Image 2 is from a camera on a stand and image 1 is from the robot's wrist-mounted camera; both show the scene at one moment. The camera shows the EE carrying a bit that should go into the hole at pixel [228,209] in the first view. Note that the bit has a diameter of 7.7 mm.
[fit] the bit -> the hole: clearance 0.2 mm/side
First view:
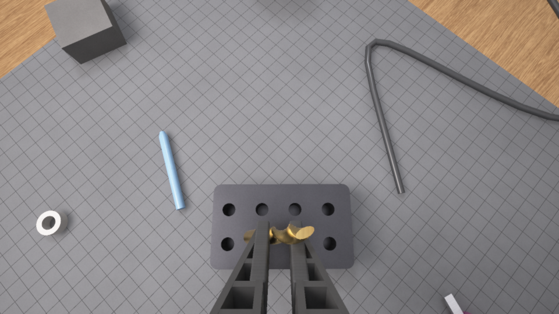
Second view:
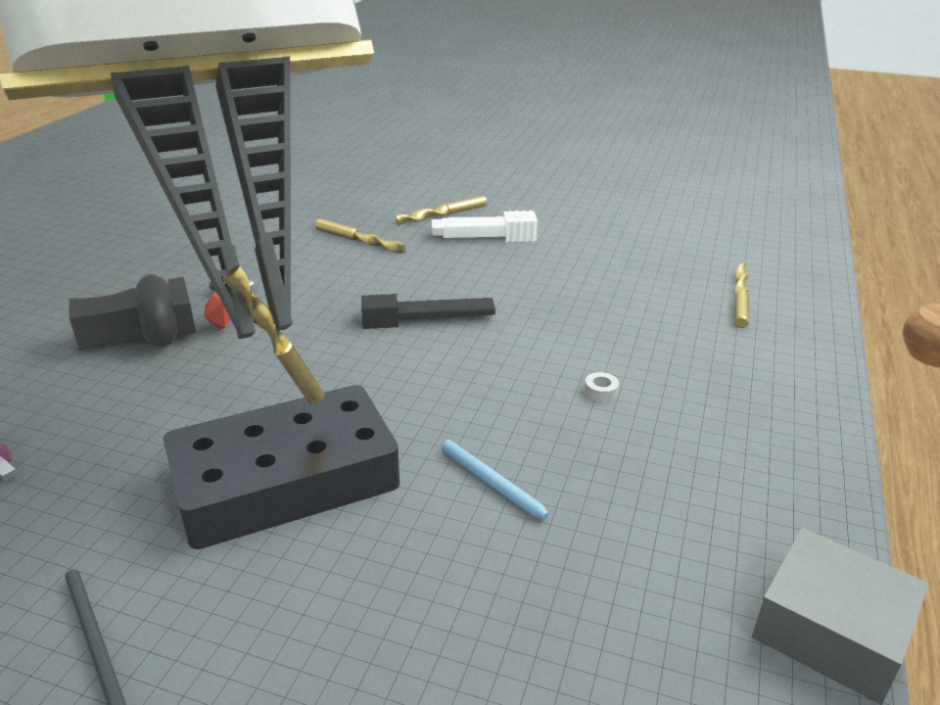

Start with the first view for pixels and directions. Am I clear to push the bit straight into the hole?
No. Swing the bit's rear end 21.4 degrees left and 3.0 degrees down in the image, pivoting on its leading end. Shift the bit 15 mm left and 16 mm up in the image. Then push it straight in.

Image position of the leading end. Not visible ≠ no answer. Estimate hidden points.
(249,237)

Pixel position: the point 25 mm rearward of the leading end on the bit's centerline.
(263,236)

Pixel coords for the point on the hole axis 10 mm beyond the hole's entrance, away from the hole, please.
(225,208)

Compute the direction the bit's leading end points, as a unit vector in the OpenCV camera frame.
[-0.36, 0.28, 0.89]

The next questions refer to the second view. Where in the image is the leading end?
(316,398)

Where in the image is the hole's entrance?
(364,433)

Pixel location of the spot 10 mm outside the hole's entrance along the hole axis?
(363,414)

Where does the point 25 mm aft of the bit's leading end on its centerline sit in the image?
(289,357)

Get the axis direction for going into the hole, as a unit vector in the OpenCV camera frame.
[-0.01, 0.84, 0.55]

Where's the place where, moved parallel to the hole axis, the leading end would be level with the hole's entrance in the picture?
(319,420)

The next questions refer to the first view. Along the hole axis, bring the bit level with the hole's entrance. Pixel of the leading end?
(251,236)
